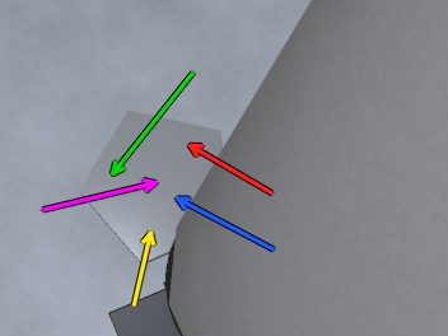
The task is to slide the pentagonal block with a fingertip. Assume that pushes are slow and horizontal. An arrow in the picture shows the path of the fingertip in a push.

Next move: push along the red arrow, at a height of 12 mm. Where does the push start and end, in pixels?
From [271, 192] to [190, 145]

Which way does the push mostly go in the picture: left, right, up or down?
left

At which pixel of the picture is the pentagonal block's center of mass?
[159, 186]

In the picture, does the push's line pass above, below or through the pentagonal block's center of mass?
Above it

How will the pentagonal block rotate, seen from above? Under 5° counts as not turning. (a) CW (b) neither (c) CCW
c
